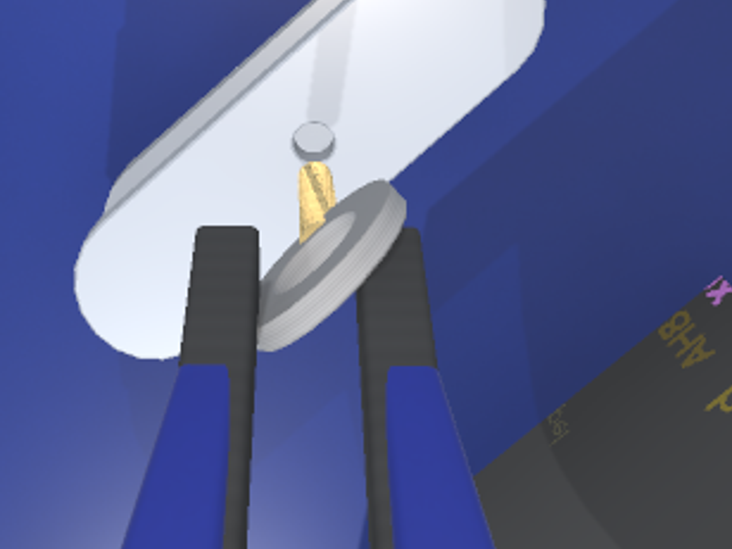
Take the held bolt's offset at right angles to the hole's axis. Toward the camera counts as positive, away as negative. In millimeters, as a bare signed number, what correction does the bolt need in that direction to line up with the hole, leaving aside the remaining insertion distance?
3
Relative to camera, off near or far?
Far
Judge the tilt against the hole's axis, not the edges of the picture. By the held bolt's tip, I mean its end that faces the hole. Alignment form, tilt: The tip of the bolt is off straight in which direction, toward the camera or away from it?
The tip is off straight by 7.2° away from the camera.
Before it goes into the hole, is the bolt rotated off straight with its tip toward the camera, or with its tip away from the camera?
It's rotated with its tip away from the camera.
